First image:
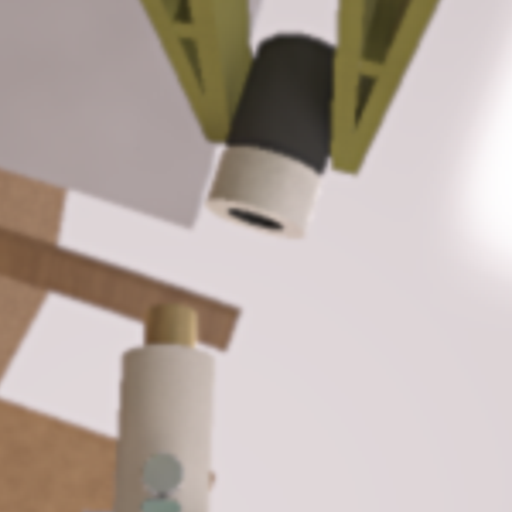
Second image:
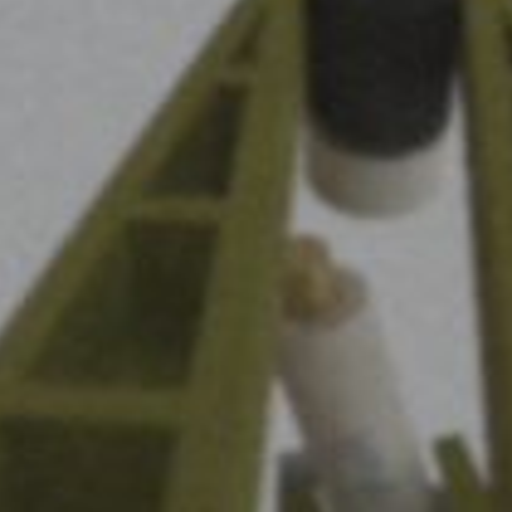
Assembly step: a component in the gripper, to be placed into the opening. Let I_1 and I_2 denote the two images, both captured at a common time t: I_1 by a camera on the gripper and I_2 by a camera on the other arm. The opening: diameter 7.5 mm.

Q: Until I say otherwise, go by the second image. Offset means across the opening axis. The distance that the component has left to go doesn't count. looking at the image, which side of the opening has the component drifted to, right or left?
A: left
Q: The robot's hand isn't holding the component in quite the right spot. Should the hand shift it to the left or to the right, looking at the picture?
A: It should shift it to the right.
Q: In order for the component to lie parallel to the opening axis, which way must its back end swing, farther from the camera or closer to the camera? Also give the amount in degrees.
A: farther, 9.6 degrees
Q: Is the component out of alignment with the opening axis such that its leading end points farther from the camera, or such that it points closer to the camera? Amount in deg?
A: farther, 9.6 degrees
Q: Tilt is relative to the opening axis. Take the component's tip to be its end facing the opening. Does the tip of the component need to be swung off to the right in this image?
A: Yes.
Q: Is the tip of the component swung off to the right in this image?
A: No.
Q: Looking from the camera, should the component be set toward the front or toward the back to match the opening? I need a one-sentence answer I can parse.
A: It should be set toward the front.
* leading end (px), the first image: (170, 312)
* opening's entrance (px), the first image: (255, 219)
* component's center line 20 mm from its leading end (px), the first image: (163, 467)
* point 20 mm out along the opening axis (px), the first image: (206, 371)
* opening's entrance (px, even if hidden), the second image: (374, 169)
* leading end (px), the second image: (295, 253)
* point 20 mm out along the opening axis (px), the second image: (364, 314)
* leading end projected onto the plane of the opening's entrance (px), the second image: (297, 149)
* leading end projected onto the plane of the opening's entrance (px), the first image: (203, 209)
